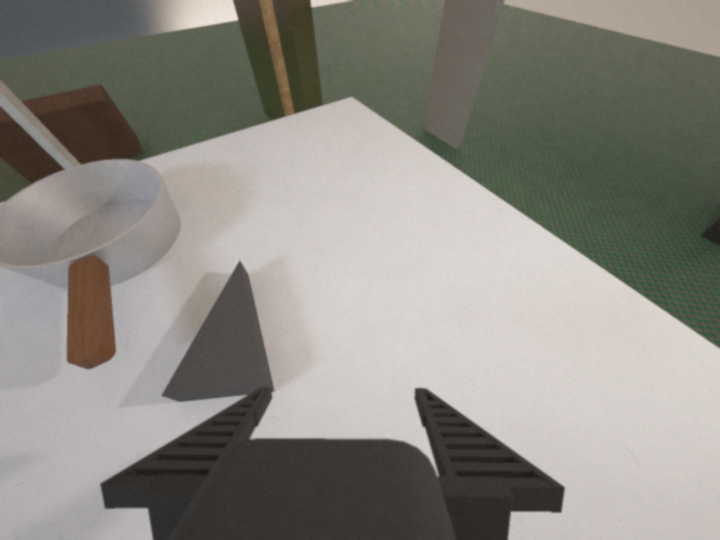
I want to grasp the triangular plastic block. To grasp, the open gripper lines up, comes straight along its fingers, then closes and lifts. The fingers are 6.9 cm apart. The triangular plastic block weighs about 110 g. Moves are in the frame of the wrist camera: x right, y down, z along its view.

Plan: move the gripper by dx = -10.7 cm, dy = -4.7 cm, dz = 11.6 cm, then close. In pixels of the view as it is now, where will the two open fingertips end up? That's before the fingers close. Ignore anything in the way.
[195, 283] and [271, 283]

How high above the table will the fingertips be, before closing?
3.0 cm

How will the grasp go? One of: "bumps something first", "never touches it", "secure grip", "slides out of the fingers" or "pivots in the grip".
never touches it

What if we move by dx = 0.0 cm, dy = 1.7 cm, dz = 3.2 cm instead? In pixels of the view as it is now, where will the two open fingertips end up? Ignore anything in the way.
[289, 396] and [403, 396]

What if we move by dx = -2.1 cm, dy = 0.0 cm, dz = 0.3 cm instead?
[232, 390] and [371, 390]
